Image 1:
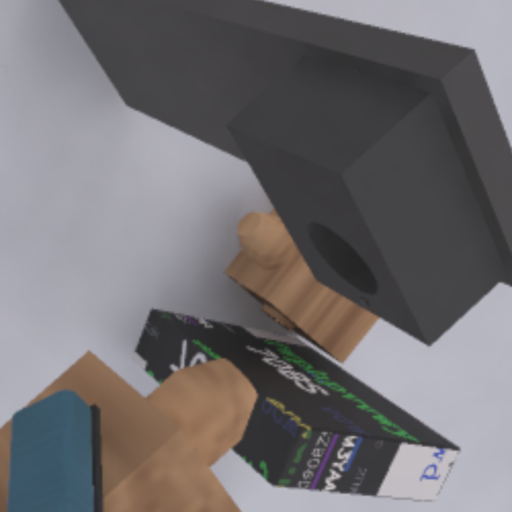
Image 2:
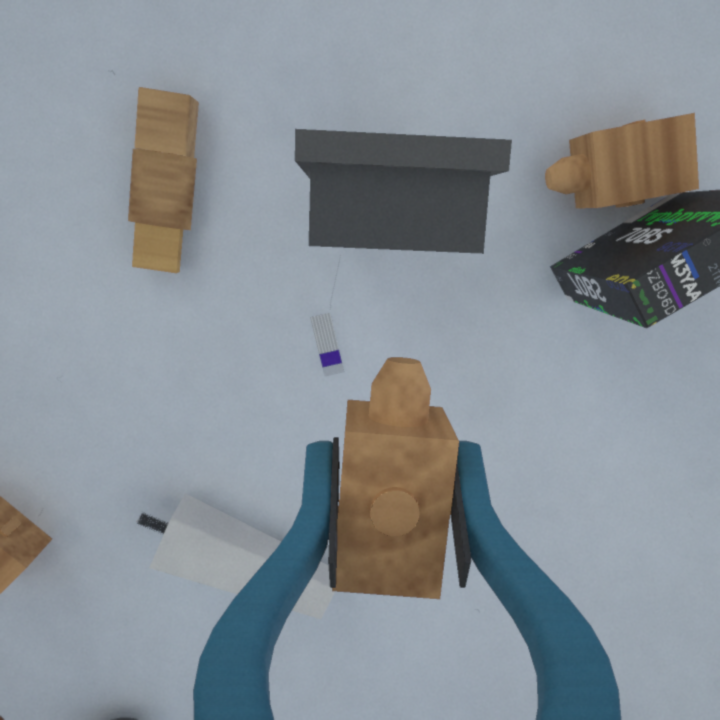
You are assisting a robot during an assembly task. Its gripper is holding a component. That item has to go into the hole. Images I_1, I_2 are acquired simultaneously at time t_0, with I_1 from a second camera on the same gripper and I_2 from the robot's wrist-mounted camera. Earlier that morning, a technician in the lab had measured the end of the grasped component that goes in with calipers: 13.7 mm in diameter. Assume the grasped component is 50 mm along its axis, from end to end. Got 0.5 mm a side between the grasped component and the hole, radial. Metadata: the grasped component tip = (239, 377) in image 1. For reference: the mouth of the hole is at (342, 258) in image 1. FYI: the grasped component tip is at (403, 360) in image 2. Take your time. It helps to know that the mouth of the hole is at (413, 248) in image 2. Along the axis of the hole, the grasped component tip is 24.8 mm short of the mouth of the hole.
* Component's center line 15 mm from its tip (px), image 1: (163, 445)
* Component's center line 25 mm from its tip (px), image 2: (393, 465)
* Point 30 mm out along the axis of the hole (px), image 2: (405, 377)
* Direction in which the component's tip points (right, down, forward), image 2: [0.08, -0.98, -0.19]
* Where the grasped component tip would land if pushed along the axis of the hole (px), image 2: (410, 249)
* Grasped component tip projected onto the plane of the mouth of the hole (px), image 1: (362, 265)
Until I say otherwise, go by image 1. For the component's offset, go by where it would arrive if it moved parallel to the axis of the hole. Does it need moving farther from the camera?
Yes.
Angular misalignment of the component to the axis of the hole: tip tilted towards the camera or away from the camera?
Away
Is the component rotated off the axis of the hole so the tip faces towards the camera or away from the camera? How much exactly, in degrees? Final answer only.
Away, 2.8°
